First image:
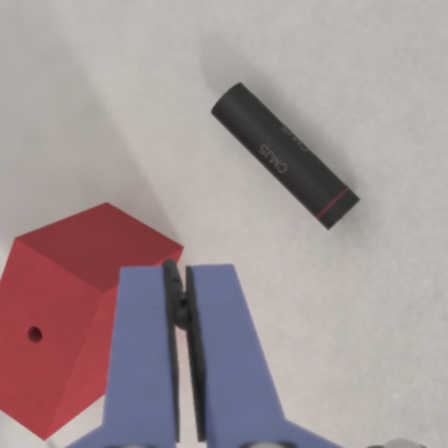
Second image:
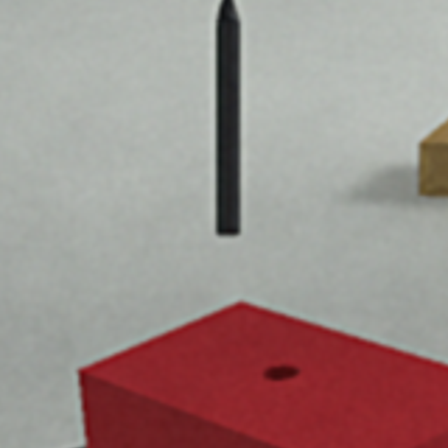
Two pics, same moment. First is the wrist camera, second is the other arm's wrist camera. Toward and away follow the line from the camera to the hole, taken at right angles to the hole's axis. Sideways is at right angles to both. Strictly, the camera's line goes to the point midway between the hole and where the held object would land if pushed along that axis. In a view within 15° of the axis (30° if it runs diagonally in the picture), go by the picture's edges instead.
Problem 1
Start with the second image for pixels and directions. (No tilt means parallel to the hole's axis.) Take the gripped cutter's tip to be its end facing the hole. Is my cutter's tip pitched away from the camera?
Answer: No.
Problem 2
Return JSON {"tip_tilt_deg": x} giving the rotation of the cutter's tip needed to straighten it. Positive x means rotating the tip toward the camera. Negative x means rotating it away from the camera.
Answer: {"tip_tilt_deg": -28.5}
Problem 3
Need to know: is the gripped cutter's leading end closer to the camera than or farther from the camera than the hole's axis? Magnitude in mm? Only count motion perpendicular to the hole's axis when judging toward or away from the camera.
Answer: 42.7 mm farther
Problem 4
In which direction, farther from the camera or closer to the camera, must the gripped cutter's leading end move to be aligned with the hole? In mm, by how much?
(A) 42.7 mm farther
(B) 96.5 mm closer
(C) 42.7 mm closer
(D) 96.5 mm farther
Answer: C
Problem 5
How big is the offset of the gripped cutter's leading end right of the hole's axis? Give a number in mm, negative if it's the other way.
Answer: -5.4
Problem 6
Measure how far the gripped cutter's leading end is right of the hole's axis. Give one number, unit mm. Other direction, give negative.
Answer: -5.4
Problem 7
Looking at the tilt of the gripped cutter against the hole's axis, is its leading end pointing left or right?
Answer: Left
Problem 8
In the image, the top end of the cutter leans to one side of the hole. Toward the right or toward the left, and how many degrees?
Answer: Toward the right, 3.0°
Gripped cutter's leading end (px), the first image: (169, 265)
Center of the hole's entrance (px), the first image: (34, 334)
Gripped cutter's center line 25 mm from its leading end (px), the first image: (173, 284)
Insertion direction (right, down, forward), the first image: [0.46, -0.20, 0.87]
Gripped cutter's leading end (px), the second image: (228, 235)
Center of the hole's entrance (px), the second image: (280, 372)
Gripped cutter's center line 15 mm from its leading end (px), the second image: (228, 118)
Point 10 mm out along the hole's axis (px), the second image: (276, 286)
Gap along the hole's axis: 1.7 mm
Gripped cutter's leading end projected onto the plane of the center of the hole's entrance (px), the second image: (229, 247)
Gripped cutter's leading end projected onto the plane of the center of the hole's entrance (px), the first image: (172, 263)
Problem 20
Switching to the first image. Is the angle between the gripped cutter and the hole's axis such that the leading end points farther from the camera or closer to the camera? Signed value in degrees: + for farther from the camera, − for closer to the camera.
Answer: 27.7
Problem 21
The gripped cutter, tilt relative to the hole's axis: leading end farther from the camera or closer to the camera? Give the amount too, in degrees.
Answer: 27.7° farther
